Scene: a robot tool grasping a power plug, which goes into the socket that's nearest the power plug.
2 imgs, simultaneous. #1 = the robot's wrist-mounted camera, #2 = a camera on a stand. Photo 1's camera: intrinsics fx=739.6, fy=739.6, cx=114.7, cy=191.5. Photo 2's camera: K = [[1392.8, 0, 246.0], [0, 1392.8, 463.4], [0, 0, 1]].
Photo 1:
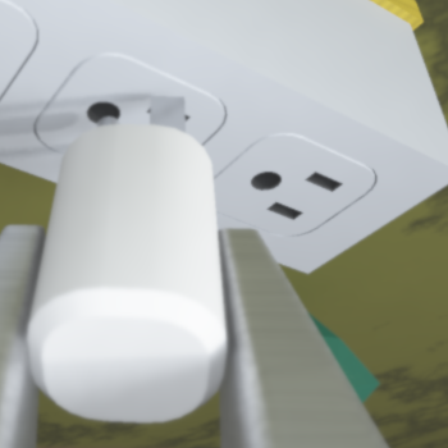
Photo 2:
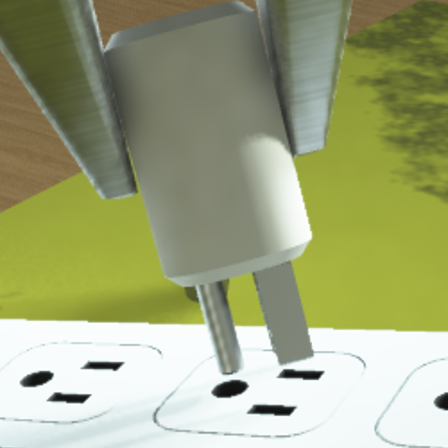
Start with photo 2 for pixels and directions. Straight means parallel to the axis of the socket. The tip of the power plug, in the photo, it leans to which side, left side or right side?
right
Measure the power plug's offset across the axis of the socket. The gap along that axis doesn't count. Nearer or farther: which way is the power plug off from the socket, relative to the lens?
Farther
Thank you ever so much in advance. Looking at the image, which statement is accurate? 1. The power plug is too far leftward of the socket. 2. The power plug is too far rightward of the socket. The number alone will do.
2
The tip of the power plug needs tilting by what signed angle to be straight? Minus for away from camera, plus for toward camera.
-15°
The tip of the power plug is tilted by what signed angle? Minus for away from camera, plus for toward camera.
+15°
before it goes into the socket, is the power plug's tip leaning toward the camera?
yes
